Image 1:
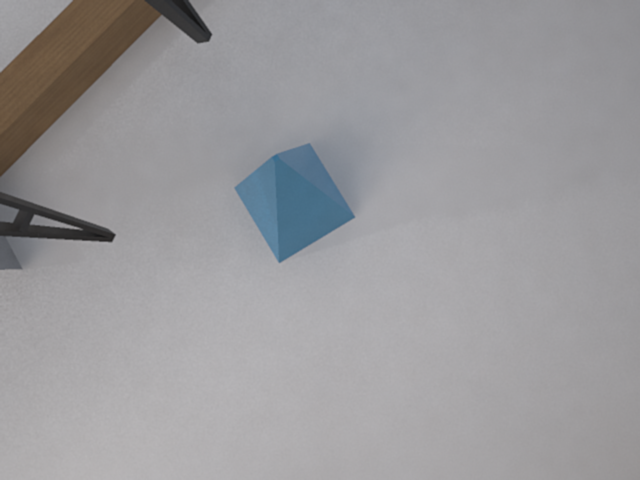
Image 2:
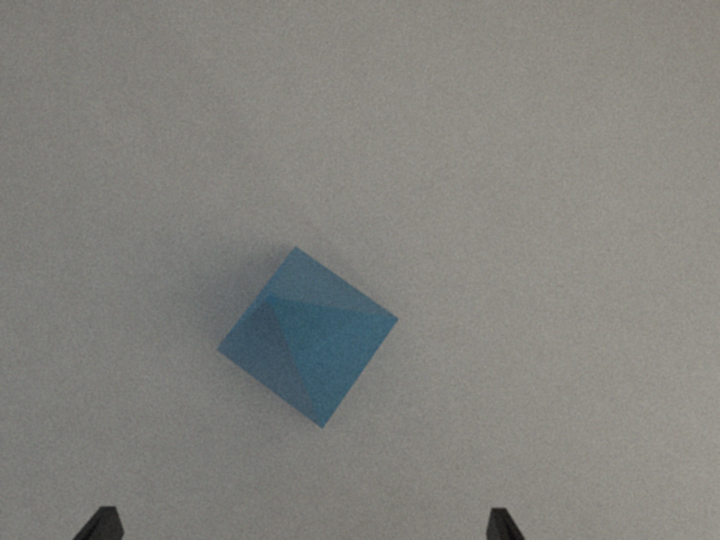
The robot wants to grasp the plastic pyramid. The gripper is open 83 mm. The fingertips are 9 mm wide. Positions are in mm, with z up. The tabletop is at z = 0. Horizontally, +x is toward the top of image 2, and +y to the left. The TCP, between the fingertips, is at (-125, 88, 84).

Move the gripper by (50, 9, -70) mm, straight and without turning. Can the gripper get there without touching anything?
Yes
